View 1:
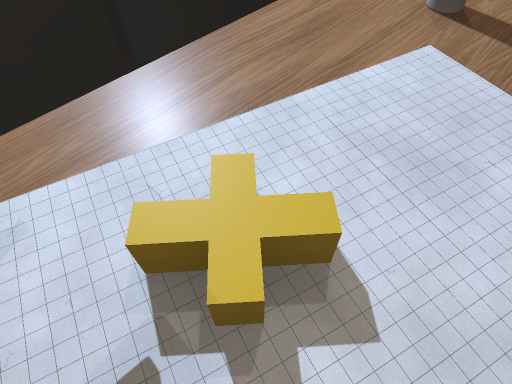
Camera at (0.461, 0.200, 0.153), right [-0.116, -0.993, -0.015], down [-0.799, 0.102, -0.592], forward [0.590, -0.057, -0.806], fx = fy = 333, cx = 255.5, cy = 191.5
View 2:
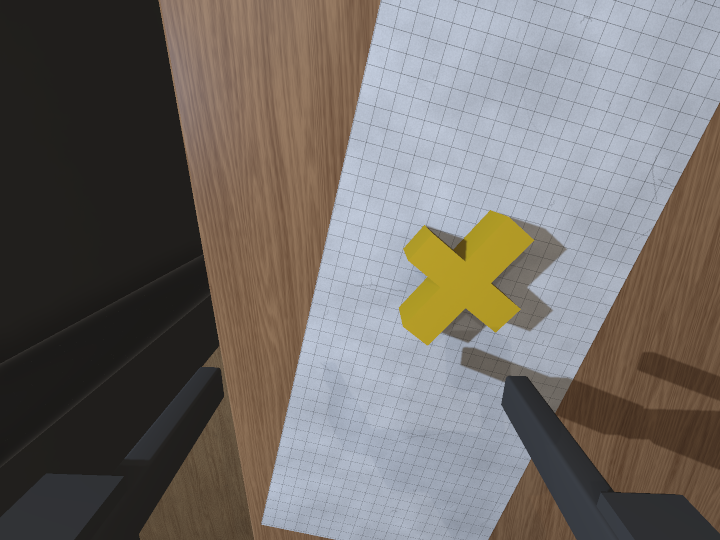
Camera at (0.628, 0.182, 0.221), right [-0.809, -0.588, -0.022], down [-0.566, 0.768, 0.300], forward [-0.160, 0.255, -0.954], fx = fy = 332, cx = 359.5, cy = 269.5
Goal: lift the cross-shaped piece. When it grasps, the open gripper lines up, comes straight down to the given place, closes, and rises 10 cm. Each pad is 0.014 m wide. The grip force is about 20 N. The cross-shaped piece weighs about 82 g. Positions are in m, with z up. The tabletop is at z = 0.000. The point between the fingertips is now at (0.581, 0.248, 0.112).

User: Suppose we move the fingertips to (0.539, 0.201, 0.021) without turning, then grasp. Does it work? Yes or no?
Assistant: Yes
